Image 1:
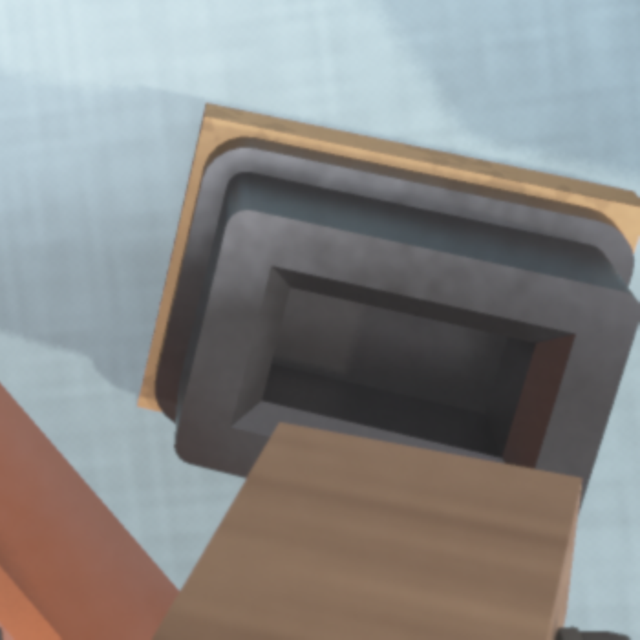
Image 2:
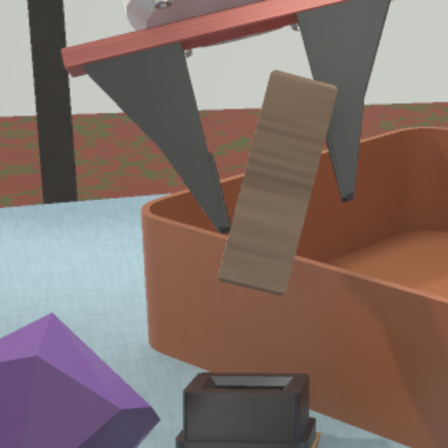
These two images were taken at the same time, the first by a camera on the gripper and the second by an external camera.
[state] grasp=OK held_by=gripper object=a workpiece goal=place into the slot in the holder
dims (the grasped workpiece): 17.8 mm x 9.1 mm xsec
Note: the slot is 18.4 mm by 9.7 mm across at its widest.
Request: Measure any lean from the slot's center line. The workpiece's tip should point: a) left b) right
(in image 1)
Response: a

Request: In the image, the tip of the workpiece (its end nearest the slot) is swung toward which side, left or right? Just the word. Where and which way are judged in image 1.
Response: right

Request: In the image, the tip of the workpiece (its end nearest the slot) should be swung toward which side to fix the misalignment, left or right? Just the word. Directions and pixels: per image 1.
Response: left

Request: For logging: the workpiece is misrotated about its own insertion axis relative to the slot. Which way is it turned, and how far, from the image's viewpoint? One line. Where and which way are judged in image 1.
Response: counterclockwise 10 degrees

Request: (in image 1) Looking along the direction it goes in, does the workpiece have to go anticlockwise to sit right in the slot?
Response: No

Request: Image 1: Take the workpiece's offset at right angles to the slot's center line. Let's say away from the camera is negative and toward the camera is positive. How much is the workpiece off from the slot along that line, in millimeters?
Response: +1.3 mm

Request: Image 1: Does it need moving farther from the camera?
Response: Yes.
